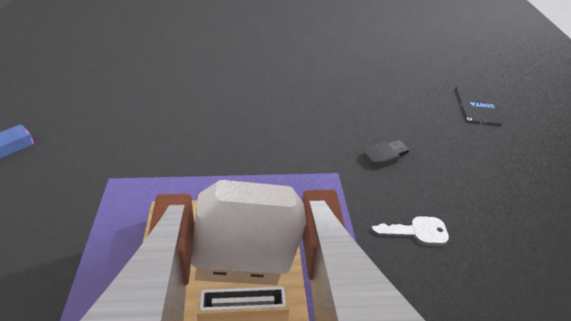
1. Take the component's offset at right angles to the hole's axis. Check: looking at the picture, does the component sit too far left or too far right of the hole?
Too far left
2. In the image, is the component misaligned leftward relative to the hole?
Yes
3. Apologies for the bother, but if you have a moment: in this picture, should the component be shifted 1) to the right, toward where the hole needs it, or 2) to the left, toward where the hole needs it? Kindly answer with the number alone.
1
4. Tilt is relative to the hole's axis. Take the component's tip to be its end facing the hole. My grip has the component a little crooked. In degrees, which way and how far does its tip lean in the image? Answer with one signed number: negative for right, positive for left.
9°
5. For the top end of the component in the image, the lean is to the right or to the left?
right
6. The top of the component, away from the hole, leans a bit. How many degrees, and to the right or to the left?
9° to the right
